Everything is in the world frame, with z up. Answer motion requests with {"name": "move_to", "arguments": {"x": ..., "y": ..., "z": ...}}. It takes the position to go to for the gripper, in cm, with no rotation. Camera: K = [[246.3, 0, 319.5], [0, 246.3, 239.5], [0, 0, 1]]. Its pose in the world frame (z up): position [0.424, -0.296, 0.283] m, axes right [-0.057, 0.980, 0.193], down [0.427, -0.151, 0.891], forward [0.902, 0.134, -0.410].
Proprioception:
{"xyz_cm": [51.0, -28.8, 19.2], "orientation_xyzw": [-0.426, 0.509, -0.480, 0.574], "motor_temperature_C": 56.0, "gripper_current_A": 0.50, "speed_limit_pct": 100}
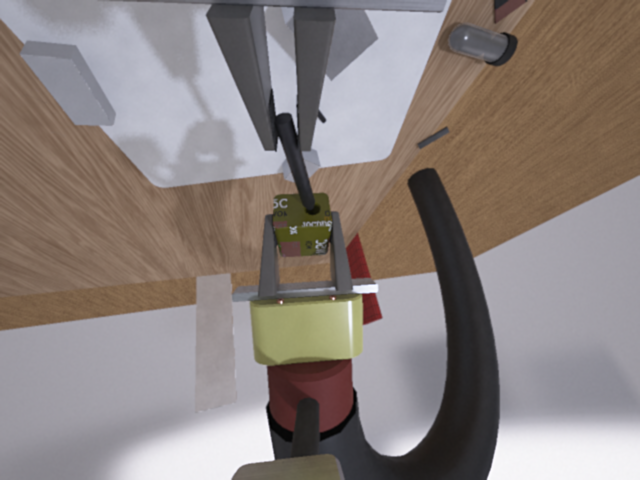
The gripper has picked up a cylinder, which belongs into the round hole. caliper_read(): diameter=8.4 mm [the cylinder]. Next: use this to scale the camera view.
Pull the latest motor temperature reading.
56.0 C
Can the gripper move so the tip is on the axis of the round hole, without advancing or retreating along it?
{"name": "move_to", "arguments": {"x": 51.0, "y": -28.7, "z": 19.2}}
